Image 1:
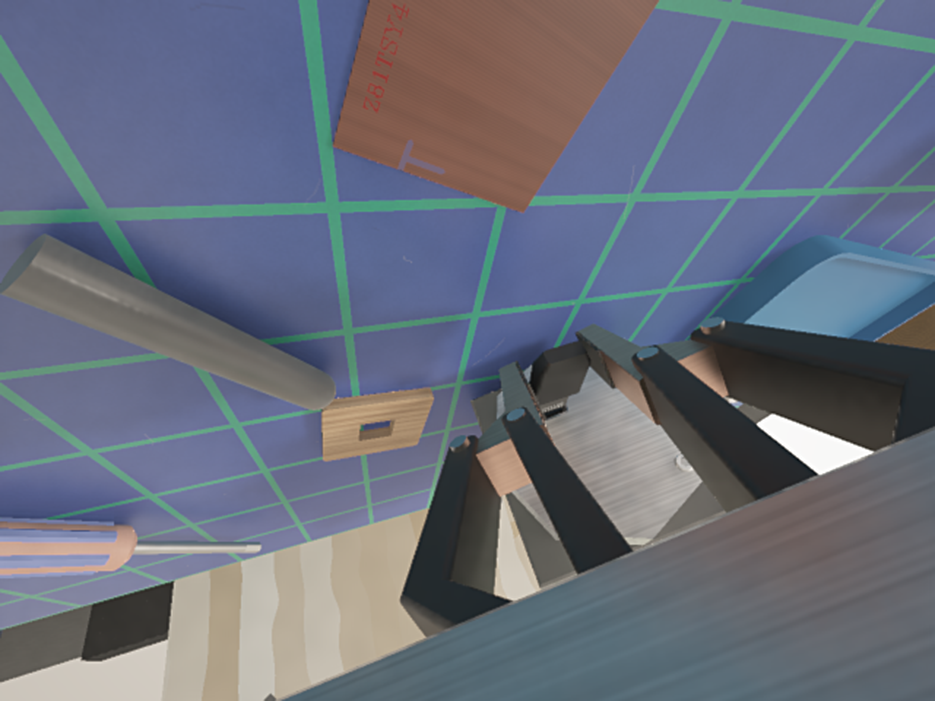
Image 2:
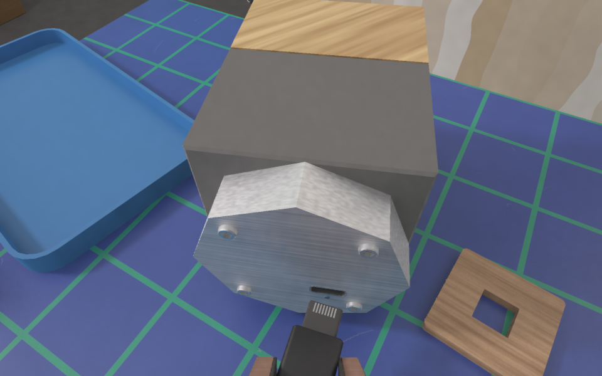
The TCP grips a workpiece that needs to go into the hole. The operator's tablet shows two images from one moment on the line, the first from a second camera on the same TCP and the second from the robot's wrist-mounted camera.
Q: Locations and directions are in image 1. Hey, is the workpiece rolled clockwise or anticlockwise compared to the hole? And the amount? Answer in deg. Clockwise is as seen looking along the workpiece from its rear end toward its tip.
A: 0°
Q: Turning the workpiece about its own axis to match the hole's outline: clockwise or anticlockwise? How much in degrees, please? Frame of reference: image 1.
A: 0°
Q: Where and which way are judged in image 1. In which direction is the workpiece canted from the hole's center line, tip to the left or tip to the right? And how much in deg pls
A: 8° left
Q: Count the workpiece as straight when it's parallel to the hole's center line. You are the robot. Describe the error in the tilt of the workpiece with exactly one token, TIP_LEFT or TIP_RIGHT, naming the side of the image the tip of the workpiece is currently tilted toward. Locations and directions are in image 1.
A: TIP_LEFT
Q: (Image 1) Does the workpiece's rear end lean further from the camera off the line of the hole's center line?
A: Yes
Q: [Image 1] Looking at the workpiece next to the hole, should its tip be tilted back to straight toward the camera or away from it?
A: Its tip should be tilted back away from the camera.
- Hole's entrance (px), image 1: (549, 411)
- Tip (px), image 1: (549, 405)
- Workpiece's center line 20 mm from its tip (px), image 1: (557, 378)
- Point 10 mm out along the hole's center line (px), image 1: (549, 401)
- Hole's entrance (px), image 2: (327, 291)
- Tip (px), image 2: (326, 306)
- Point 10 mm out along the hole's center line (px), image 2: (324, 317)
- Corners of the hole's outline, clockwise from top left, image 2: (310, 286), (345, 291), (344, 296), (310, 291)
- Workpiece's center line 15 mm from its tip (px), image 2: (314, 347)
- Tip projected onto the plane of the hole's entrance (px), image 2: (327, 291)
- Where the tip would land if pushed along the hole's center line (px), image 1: (549, 411)
